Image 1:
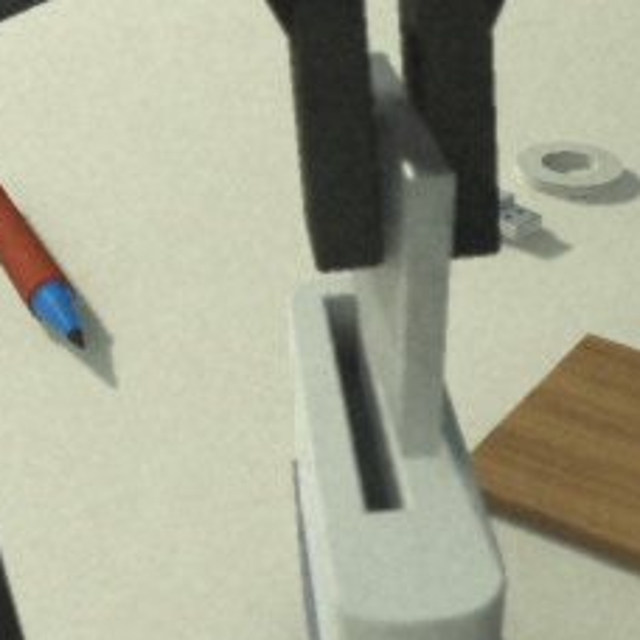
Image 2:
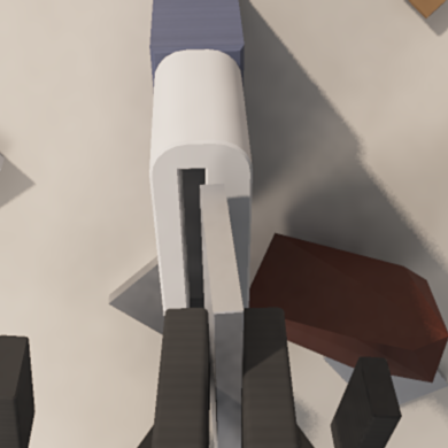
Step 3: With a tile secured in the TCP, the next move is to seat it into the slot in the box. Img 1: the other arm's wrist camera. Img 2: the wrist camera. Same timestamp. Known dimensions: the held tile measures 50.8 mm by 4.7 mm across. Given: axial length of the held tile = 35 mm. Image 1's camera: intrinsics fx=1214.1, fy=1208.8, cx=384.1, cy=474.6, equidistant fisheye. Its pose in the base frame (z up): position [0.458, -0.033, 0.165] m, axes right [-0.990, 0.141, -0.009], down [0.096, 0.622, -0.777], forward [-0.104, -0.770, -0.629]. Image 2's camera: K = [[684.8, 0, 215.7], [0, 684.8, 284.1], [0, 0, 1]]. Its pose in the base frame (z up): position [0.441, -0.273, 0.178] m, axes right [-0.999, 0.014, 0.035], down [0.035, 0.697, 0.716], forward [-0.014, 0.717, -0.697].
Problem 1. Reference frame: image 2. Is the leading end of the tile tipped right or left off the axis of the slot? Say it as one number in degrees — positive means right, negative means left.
-2

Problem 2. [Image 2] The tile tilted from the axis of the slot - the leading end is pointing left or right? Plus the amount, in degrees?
Left, 2°

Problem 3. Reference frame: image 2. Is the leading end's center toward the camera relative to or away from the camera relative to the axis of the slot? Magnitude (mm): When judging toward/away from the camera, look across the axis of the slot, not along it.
0 mm

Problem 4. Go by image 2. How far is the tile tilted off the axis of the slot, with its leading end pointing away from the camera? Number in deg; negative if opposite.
4

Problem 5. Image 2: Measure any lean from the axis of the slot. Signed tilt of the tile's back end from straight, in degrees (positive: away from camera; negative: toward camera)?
-4°

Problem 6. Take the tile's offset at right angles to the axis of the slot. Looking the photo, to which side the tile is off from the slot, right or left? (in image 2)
Right

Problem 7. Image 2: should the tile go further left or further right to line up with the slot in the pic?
further left
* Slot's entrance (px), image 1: (361, 388)
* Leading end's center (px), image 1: (388, 353)
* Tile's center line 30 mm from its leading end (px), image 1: (394, 142)
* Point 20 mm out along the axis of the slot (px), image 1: (358, 261)
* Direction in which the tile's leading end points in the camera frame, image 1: [-0.02, 0.82, 0.57]
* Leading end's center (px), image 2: (214, 283)
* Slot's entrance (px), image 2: (196, 264)
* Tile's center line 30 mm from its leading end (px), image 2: (226, 392)
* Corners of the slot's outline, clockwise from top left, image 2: (179, 170), (205, 169), (210, 339), (190, 339)
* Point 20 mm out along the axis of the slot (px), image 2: (198, 334)
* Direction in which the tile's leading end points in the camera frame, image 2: [-0.08, -0.67, 0.74]
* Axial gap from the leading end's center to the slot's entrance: 6 mm
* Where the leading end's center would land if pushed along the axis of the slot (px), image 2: (213, 265)
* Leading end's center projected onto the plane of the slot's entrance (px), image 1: (388, 387)
